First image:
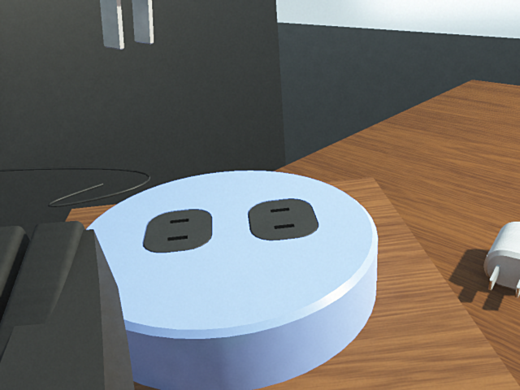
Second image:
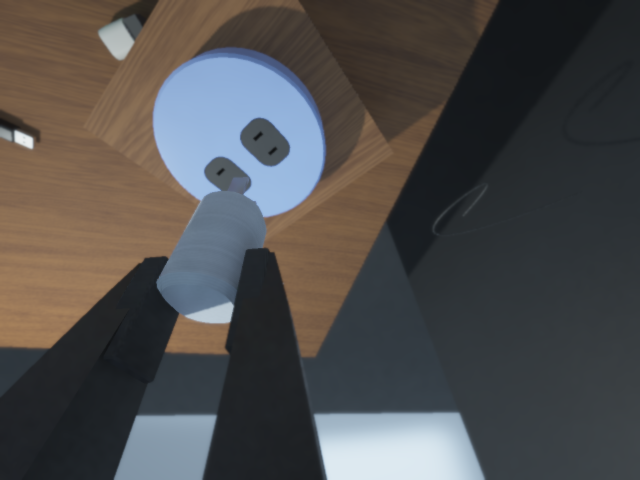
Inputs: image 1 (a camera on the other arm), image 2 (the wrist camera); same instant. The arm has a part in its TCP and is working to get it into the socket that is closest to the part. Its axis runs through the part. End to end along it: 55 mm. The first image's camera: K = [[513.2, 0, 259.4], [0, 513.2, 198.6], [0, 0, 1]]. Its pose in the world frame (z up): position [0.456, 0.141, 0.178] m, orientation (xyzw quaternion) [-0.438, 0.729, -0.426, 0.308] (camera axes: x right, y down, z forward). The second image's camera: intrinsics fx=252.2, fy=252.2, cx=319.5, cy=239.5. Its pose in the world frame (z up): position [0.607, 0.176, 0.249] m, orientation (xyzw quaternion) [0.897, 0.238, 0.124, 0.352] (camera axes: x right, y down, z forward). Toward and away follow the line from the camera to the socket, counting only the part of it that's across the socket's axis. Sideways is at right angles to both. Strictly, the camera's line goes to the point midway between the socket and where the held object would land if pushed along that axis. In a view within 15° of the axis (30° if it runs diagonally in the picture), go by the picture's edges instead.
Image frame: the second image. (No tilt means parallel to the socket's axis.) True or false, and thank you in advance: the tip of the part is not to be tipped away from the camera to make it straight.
False
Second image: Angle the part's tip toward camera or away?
away
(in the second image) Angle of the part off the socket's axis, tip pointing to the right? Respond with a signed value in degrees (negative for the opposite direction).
+3.1
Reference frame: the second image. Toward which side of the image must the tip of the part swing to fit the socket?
Left
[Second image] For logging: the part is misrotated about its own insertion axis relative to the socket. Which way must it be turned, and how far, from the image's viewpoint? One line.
counterclockwise 35.2 degrees
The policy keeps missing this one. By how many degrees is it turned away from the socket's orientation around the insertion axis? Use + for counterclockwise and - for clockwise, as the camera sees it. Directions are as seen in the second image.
-35.2°
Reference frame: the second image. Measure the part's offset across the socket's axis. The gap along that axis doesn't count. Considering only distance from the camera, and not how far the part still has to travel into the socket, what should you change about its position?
Move it farther from the camera
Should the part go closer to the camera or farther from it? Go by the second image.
Farther
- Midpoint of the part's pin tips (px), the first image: (129, 45)
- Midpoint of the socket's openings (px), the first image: (178, 229)
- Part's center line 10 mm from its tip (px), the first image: (127, 9)
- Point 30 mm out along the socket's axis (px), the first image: (165, 153)
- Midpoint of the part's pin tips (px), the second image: (245, 190)
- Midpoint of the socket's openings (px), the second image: (265, 143)
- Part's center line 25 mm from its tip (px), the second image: (230, 232)
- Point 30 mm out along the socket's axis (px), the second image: (260, 166)
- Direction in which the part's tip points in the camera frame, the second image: [0.04, -0.74, 0.67]
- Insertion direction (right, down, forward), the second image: [-0.05, -0.69, 0.72]
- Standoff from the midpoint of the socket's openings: 67 mm
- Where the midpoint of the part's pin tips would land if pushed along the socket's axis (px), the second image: (262, 131)
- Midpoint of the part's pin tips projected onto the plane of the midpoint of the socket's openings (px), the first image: (165, 239)
